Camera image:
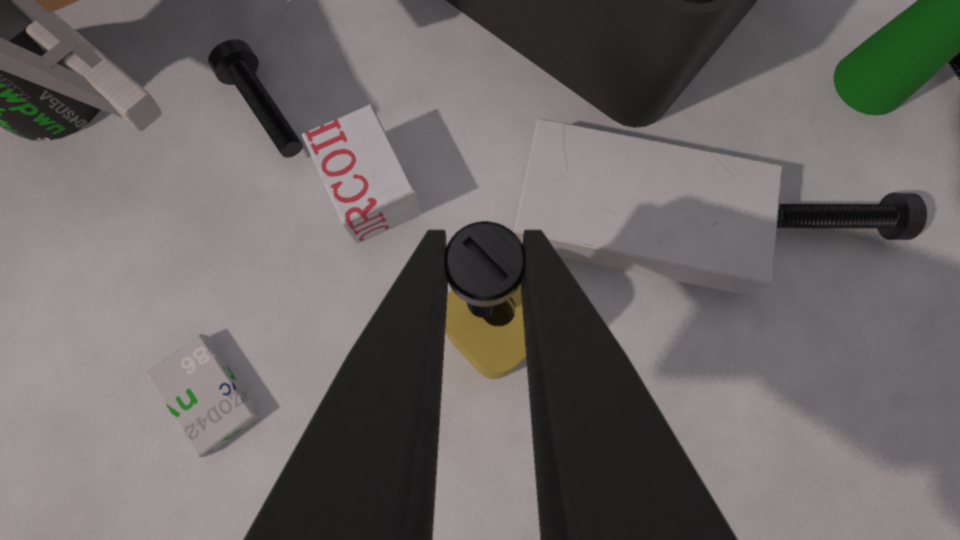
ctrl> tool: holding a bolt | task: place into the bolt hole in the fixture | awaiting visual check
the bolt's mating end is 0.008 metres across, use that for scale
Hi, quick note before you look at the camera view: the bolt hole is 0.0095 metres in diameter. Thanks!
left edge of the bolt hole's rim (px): [480, 308]

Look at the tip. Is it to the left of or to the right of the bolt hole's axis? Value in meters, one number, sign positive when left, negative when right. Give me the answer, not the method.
0.0042

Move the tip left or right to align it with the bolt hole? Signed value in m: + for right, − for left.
0.0042
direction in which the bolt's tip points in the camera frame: [-0.01, 0.24, 0.97]
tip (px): [482, 303]
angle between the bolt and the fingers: 48°

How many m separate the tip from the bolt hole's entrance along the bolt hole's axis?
Can't tell exactly from nearly end-on: roughly 0.0000 to 0.0130 m. A look from the side would settle it.

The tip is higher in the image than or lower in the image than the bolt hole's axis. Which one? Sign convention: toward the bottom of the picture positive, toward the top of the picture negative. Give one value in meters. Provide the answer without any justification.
-0.0006
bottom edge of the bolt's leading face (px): [482, 318]
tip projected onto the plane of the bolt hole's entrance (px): [482, 306]
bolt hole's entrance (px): [498, 308]
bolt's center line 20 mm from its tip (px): [483, 286]
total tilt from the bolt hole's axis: 0°
